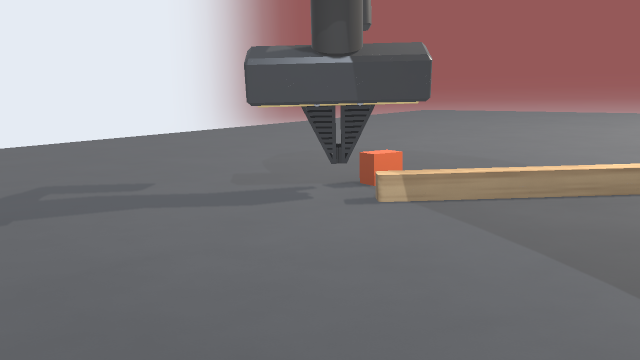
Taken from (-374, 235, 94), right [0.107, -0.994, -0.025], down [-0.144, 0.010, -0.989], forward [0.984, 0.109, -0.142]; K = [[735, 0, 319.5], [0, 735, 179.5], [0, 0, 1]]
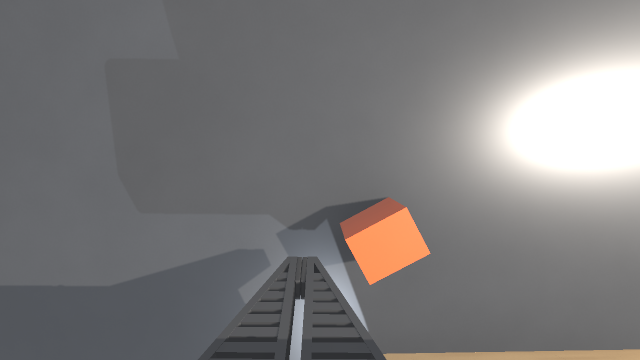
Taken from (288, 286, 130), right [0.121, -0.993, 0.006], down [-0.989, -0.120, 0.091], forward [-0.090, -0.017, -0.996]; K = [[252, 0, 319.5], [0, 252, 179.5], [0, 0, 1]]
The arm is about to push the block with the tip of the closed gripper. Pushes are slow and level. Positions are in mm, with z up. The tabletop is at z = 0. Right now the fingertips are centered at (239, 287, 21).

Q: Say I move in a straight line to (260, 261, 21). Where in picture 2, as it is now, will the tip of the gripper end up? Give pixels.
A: (365, 225)

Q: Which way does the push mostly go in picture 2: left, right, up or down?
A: right

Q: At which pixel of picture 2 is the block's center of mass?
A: (380, 236)

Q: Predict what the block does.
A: It slides, and turns clockwise by about 30° (seen from above).

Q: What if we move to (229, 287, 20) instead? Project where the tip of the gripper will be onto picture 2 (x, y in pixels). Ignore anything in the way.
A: (300, 284)

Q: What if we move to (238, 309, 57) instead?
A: (224, 308)
